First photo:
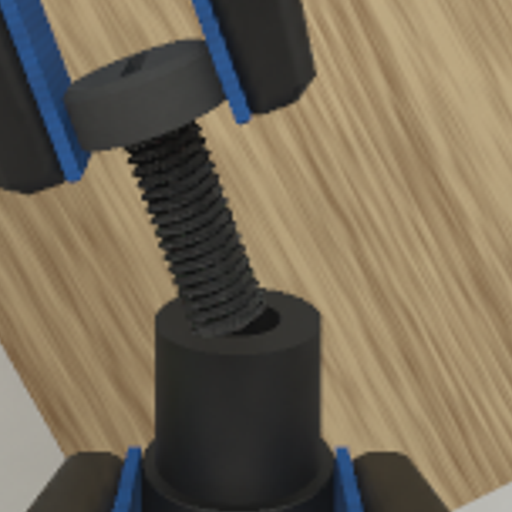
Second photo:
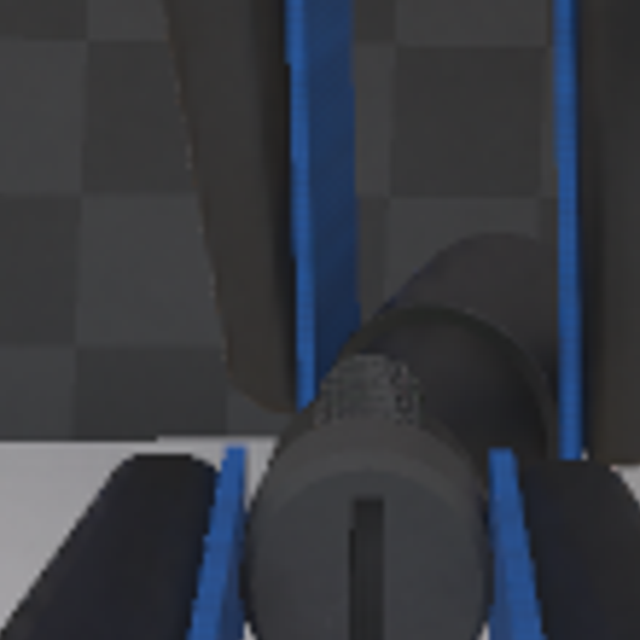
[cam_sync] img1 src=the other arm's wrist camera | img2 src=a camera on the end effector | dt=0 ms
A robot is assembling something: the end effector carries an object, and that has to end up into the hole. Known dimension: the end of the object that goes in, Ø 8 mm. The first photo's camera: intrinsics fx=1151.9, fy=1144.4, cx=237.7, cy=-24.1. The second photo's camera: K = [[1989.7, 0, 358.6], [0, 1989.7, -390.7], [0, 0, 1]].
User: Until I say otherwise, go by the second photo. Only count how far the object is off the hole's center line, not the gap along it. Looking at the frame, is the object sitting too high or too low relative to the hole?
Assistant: Too high
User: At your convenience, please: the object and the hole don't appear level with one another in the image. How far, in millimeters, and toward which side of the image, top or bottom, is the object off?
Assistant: Toward the top, 9.5 mm
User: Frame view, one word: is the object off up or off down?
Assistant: up
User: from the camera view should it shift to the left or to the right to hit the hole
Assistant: to the left
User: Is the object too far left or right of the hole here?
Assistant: right
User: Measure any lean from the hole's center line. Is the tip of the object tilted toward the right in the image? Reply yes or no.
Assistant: no
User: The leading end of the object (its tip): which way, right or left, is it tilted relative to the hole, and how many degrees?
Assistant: Left, 19°
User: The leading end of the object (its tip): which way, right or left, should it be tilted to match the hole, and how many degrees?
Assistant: Right, 19°
